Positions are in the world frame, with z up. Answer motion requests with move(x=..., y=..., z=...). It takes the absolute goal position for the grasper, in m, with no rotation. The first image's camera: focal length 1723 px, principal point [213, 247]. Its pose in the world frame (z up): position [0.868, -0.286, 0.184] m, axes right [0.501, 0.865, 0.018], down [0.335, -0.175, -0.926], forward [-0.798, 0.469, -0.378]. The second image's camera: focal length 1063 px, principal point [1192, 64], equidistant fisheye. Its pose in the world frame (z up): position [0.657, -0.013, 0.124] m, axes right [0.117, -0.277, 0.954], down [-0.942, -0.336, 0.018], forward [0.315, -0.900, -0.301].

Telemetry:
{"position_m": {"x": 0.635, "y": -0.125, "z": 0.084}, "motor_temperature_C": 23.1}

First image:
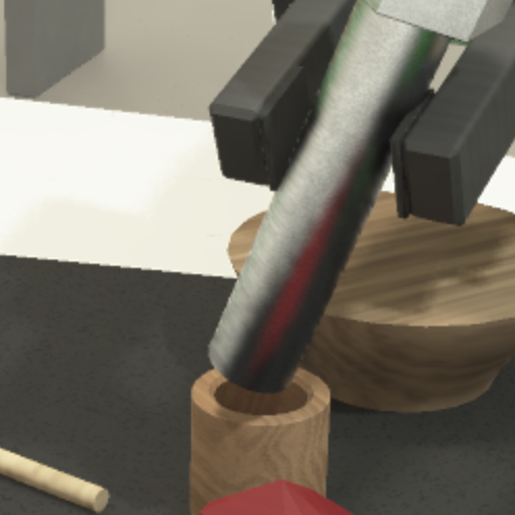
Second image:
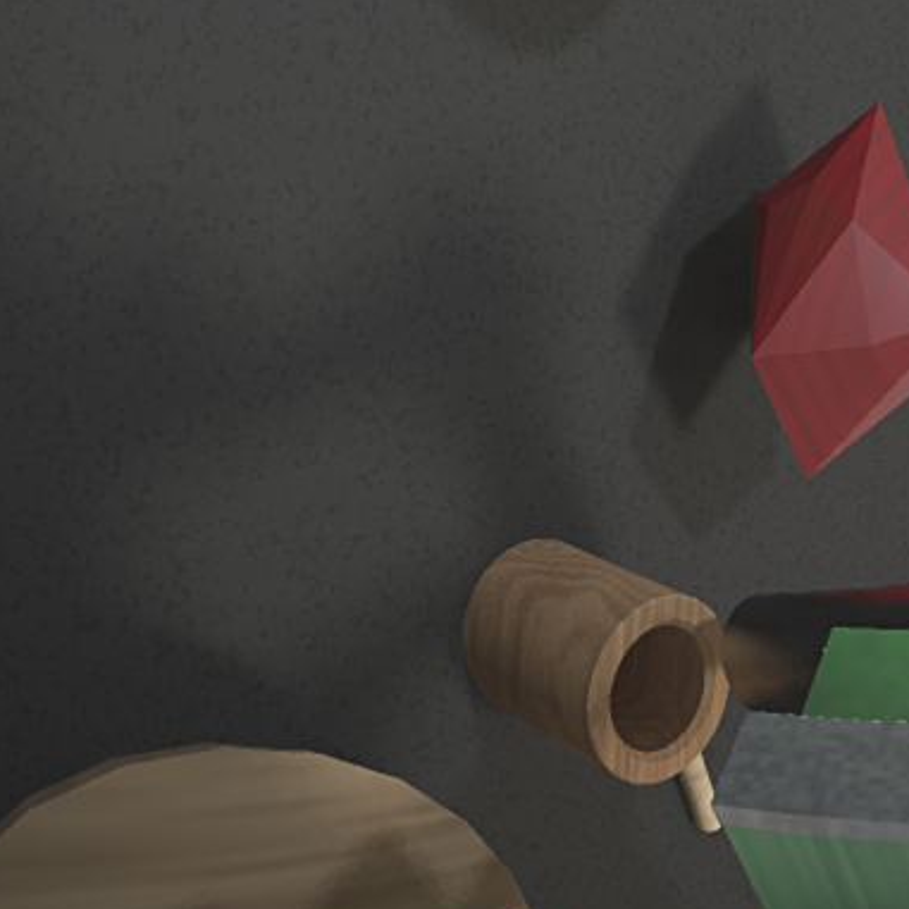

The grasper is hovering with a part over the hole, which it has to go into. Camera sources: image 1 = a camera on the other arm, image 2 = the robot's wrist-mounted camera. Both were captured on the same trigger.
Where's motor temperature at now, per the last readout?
23.1 C
